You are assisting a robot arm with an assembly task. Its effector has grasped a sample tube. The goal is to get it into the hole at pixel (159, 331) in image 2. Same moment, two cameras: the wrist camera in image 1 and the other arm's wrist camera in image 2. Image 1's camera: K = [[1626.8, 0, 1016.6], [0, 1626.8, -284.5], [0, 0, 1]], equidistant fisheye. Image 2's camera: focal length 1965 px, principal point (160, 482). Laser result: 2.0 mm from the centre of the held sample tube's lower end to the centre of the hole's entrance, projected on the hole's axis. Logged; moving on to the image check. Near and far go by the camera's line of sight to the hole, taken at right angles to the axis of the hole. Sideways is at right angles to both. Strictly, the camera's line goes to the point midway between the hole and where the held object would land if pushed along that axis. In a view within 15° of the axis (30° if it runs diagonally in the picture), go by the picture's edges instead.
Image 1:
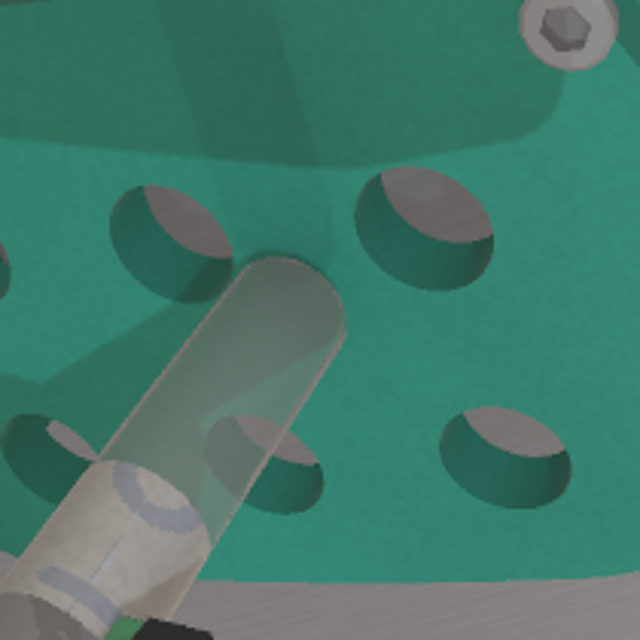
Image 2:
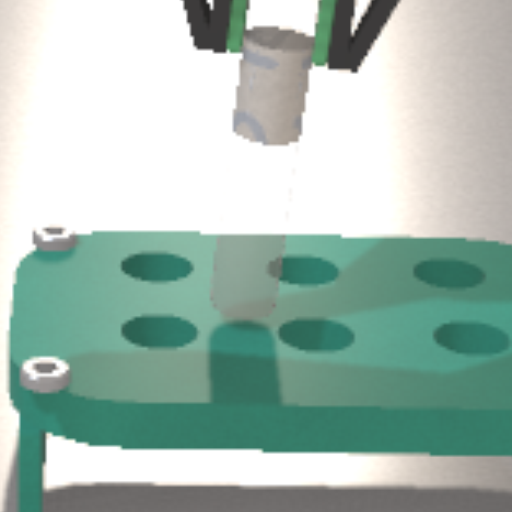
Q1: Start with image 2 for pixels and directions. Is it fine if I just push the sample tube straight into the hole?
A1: Not yet. Tilt the sample tube's tail end 4° left, pivoting on its tip. Shift the sample tube 11.4 mm left and 5.2 mm towards the camera. Then guide it straight in.

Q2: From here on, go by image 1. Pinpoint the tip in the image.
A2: (294, 304)

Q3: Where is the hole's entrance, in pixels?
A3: (423, 230)

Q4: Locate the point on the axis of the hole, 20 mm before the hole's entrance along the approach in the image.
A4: (343, 391)

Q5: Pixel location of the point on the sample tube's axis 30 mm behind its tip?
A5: (117, 557)

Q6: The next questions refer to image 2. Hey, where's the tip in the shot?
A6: (241, 306)

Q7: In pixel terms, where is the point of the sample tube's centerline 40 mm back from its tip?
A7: (280, 31)

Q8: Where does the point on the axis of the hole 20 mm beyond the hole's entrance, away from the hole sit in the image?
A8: (164, 197)

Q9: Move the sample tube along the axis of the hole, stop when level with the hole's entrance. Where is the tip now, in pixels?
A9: (241, 319)

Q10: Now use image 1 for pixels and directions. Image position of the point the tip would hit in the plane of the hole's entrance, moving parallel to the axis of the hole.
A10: (303, 289)
